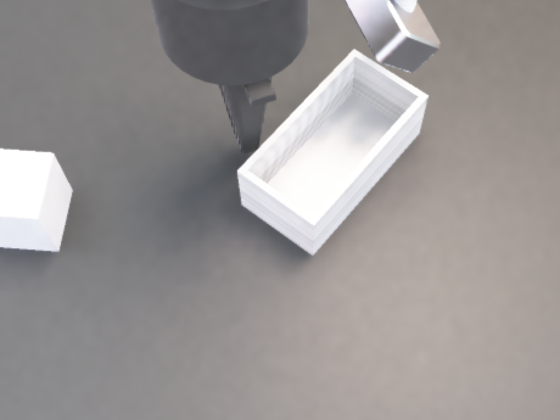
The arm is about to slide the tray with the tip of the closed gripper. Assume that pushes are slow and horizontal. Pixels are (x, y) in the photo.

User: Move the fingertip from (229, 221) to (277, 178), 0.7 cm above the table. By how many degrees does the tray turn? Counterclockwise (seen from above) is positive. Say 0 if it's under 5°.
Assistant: -13
